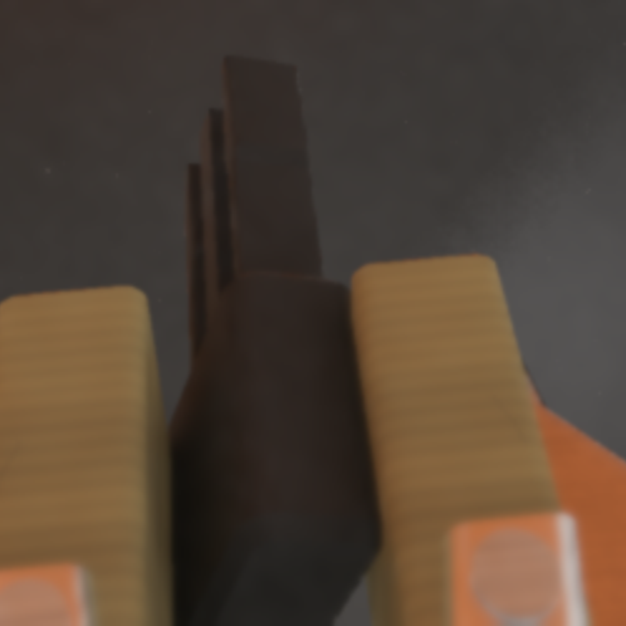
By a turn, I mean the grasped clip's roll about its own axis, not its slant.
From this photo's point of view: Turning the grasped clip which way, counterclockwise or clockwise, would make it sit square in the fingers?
counterclockwise
